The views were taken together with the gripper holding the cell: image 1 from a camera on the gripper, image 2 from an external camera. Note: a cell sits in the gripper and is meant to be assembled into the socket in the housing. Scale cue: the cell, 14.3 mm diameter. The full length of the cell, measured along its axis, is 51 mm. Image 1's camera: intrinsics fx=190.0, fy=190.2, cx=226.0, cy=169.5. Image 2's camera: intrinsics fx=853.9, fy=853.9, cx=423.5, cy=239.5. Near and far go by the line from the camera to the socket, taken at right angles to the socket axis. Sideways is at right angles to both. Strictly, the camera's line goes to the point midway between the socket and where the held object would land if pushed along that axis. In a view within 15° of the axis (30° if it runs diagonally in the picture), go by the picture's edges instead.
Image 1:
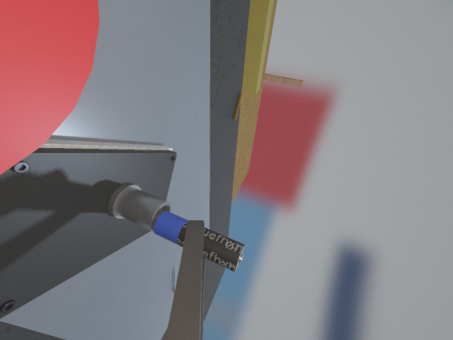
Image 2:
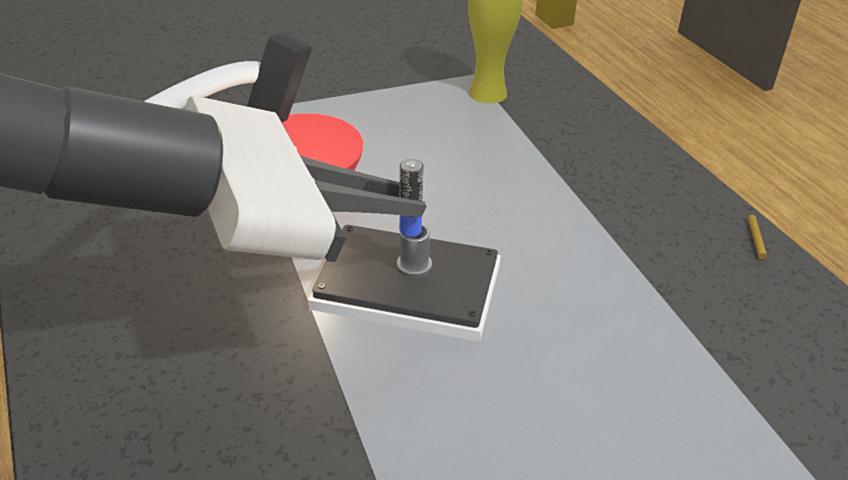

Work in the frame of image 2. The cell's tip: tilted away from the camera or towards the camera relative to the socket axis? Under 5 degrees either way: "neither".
neither

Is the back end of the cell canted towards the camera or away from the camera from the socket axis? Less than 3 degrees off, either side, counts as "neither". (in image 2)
neither

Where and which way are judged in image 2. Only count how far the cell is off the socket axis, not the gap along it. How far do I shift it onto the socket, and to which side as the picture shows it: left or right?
3.1 mm to the right

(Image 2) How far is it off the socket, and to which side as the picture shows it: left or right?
3.1 mm to the left

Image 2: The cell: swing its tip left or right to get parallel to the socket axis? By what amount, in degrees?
0 degrees
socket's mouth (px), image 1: (162, 216)
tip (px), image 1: (161, 222)
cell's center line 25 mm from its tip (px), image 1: (198, 239)
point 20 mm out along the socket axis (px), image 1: (190, 229)
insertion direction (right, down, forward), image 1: [-0.92, -0.31, 0.26]
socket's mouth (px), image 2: (415, 231)
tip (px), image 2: (410, 230)
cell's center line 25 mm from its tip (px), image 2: (410, 198)
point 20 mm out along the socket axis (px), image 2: (415, 206)
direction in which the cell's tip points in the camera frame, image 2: [-0.02, 0.77, 0.63]
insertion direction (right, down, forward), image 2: [-0.02, 0.77, 0.63]
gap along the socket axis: 2.0 mm
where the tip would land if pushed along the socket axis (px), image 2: (410, 232)
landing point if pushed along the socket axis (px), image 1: (158, 221)
